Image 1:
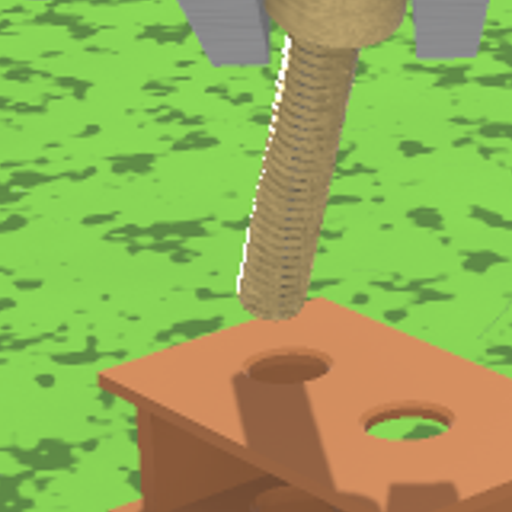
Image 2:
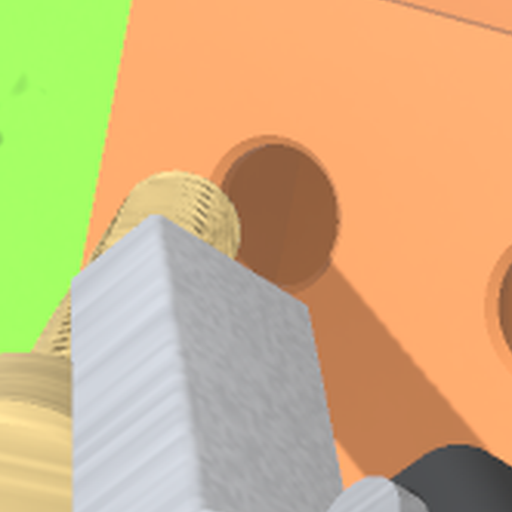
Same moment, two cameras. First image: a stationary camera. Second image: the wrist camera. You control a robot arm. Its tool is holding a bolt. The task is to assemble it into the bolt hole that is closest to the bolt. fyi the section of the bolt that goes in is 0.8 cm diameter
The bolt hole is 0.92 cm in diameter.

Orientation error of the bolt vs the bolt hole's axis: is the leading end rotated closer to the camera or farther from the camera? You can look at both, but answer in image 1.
farther

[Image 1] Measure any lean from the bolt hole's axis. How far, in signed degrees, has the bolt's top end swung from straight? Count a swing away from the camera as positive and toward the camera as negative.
-25.0°

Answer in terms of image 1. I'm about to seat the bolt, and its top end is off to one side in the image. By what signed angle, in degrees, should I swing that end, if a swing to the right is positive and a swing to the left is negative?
-10.5°

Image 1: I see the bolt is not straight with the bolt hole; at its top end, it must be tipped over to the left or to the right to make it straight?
It must be tipped to the left.

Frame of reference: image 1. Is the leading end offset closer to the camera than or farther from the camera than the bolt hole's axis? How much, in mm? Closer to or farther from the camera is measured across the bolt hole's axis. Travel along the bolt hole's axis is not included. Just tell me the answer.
1 mm farther

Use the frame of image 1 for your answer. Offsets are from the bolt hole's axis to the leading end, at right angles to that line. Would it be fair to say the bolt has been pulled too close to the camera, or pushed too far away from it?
pushed

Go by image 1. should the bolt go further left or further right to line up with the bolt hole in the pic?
further right

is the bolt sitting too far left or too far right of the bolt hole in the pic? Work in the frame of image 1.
too far left

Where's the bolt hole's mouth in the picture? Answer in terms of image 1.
(287, 365)

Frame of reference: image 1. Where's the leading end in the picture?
(270, 297)

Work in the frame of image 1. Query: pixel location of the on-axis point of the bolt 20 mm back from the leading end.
(297, 170)

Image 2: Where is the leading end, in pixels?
(179, 229)

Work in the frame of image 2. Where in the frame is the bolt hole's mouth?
(271, 216)

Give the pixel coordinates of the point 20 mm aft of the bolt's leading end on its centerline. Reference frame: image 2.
(124, 333)

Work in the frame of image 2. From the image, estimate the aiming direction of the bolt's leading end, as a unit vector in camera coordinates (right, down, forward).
[0.19, -0.24, 0.95]

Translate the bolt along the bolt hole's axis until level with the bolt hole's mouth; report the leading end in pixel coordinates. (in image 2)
(248, 218)

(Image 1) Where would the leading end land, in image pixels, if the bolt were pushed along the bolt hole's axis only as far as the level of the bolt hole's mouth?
(274, 362)
